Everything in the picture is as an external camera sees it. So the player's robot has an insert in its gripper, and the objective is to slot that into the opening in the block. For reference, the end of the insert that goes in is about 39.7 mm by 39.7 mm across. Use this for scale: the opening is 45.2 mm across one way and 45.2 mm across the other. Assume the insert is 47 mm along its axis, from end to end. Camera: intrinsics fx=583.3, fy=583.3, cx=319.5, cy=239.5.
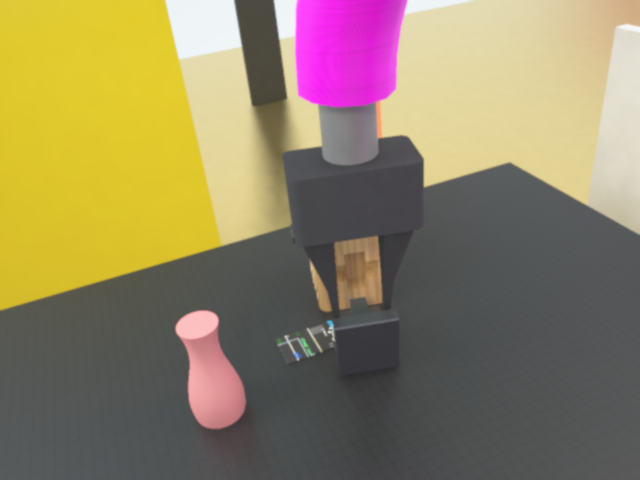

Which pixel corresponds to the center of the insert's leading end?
(358, 314)
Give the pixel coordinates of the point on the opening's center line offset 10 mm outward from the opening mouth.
(357, 277)
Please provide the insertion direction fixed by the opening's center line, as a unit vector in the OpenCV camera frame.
[-0.12, -0.52, 0.85]
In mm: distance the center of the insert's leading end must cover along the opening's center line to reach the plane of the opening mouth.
49.7 mm
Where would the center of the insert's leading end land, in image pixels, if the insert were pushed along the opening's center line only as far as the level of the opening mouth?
(349, 283)
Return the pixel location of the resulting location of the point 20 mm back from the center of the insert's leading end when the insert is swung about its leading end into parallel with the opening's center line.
(362, 328)
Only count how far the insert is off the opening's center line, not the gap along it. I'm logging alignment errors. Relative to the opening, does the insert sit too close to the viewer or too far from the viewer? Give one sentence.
It sits too far from the viewer.
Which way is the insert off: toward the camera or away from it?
Away from the camera, 12.2 mm.
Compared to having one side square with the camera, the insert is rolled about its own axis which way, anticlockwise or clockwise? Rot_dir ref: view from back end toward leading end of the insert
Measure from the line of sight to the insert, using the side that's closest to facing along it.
clockwise
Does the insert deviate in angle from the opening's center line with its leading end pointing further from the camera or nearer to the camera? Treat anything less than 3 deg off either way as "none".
none
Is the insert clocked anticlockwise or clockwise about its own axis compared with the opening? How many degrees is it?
1 deg clockwise
